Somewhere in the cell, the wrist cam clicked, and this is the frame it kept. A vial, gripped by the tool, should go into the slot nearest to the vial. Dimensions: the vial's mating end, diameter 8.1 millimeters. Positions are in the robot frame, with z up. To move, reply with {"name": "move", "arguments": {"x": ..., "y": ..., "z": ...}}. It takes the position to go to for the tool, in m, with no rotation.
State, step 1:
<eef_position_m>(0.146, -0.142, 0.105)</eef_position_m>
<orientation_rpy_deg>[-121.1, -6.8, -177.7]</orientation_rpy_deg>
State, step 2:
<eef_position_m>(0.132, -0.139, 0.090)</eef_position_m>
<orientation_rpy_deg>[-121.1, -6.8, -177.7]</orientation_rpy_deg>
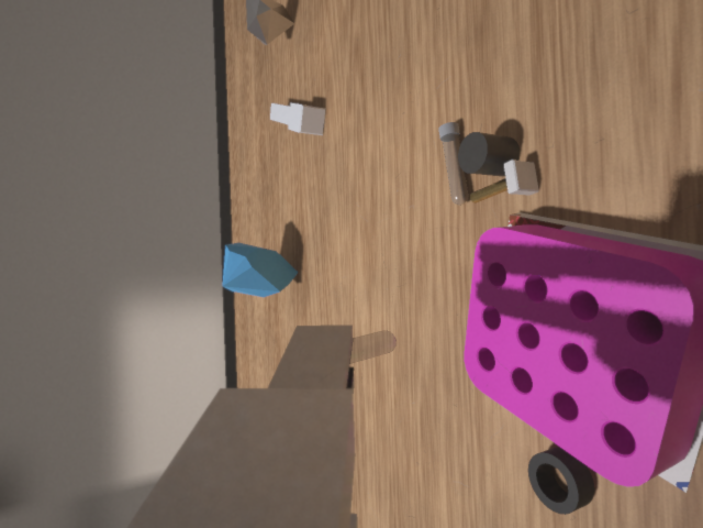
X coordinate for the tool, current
0.132
